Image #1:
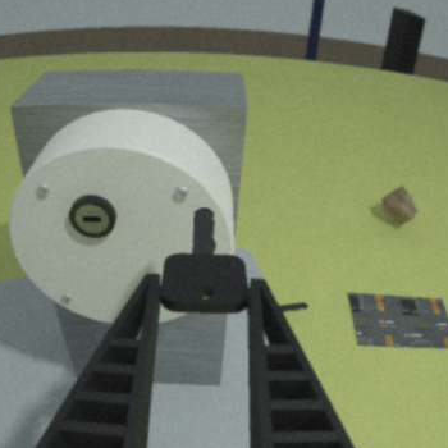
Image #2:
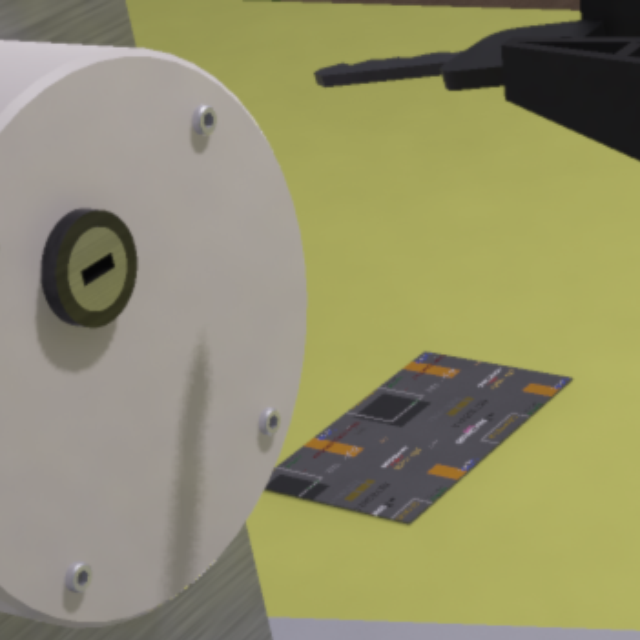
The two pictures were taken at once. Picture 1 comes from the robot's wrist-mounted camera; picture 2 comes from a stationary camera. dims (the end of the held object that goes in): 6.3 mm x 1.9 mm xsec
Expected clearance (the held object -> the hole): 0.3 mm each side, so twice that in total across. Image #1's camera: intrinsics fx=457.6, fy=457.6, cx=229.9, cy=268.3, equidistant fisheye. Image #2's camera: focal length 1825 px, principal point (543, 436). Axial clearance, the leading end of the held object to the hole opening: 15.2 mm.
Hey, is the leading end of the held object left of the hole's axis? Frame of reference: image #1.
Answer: no

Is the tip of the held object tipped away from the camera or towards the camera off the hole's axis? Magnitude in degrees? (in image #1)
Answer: away, 8°

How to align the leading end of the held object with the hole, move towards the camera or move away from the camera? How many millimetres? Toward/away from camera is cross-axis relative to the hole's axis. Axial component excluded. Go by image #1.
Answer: away, 24.7 mm

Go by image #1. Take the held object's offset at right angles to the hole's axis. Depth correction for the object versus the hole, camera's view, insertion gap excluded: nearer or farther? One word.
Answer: farther
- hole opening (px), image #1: (91, 219)
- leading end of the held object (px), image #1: (204, 210)
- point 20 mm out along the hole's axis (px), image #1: (78, 255)
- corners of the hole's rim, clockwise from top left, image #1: (82, 216), (100, 216), (101, 222), (83, 221)
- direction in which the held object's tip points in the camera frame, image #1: [-0.05, -0.56, 0.82]
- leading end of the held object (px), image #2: (318, 76)
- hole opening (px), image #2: (97, 269)
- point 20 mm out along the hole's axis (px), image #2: (207, 283)
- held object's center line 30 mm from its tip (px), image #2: (484, 58)
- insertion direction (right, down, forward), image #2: [-0.88, -0.14, 0.46]
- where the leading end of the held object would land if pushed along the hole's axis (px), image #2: (239, 71)
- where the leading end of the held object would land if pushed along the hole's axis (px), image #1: (205, 183)

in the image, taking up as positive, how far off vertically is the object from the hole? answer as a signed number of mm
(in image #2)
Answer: +31.5 mm

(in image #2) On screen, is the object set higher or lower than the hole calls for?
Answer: higher
